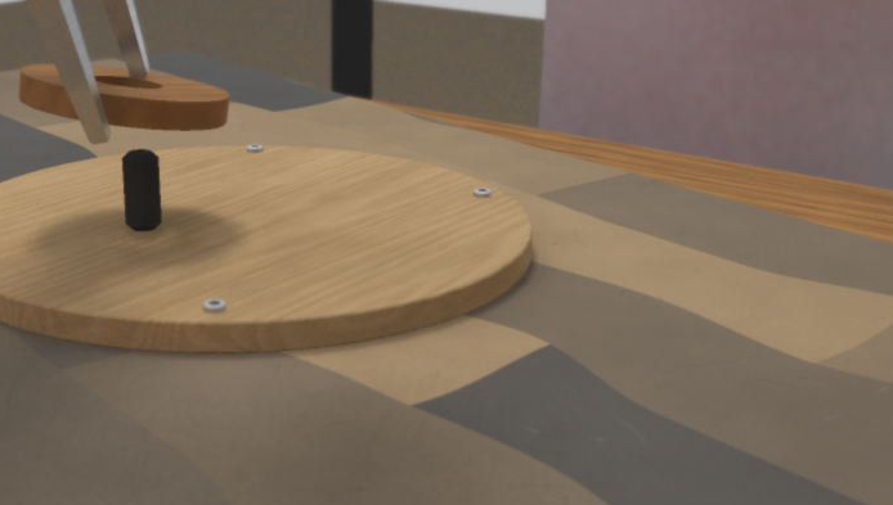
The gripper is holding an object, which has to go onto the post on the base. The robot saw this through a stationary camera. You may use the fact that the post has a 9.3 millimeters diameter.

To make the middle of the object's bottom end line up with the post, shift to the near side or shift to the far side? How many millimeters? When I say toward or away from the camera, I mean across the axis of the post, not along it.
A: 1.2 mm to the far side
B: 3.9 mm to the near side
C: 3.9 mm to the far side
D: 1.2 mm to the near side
B
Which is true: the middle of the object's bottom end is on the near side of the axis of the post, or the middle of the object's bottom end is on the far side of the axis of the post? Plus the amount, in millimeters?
3.9 mm to the far side
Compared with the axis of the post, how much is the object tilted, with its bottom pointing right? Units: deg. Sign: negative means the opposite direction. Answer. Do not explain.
-8.4
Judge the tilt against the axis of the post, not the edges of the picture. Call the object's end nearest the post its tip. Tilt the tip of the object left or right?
Right
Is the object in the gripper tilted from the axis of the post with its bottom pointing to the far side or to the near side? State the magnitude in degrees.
3.5 degrees to the near side
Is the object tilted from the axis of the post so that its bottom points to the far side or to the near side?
near side
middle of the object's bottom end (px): [124, 110]
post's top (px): [140, 152]
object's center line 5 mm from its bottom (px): [126, 90]
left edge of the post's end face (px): [127, 152]
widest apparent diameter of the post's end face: 24 px
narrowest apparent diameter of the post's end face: 6 px
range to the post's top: 34.2 cm
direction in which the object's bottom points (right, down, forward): [-0.14, 0.95, 0.27]
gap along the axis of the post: 10.0 mm
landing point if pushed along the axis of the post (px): [126, 148]
